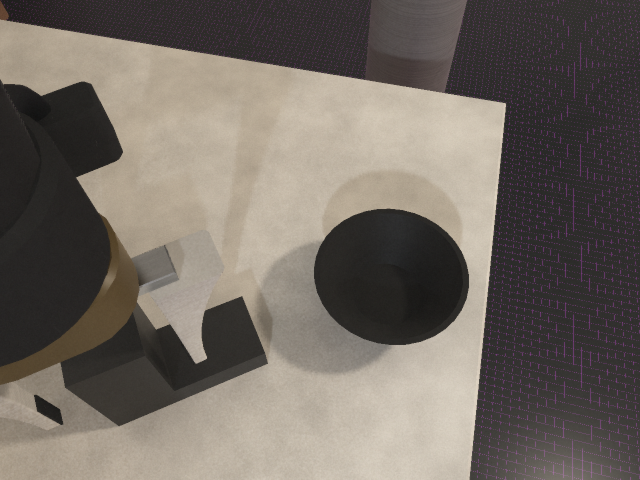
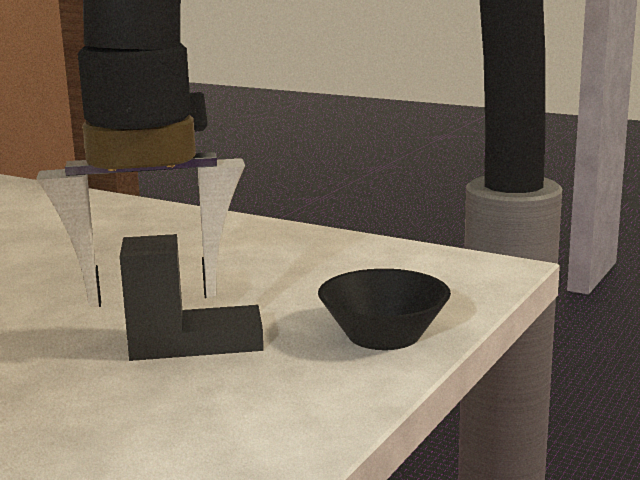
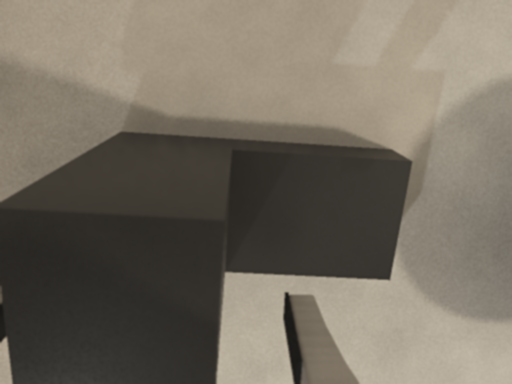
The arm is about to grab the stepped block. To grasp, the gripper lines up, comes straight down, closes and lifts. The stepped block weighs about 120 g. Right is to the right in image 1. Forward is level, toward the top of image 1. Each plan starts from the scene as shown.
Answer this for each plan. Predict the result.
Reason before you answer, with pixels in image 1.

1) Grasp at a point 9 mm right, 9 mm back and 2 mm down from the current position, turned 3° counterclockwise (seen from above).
Open fingertips: [77, 441] and [205, 375]
Their height above the table: 38 mm
Way in: clear.
Between the pads: nothing. They close 5 mm to the side of it.
Answer: The fingers miss it, and close on air.

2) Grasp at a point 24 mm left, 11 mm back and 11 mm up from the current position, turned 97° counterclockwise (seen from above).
Open fingertips: [43, 348] and [89, 467]
Their height above the table: 50 mm
Way in: clear.
Between the pads: nothing. They close 4 mm to the side of it.
Answer: The fingers miss it, and close on air.
